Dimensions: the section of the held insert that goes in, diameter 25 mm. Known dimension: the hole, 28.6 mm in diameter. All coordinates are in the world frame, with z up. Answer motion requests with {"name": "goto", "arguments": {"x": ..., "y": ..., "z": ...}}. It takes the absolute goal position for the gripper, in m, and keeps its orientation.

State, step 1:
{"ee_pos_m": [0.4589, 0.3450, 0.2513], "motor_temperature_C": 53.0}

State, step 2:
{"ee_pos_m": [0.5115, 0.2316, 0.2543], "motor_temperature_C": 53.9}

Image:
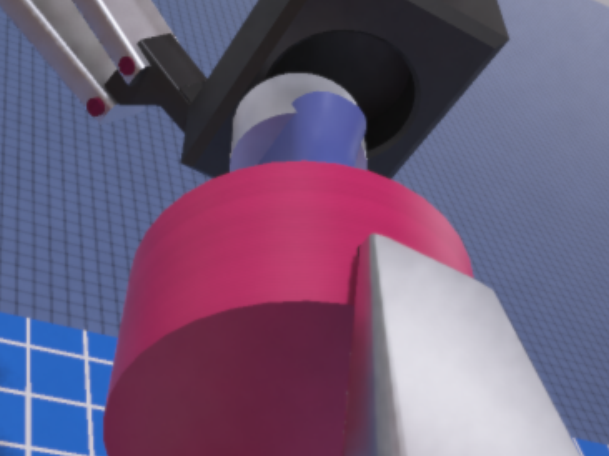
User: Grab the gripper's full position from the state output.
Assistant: [0.5115, 0.2316, 0.2543]

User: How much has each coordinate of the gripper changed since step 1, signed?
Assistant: [0.0526, -0.1134, 0.0030]
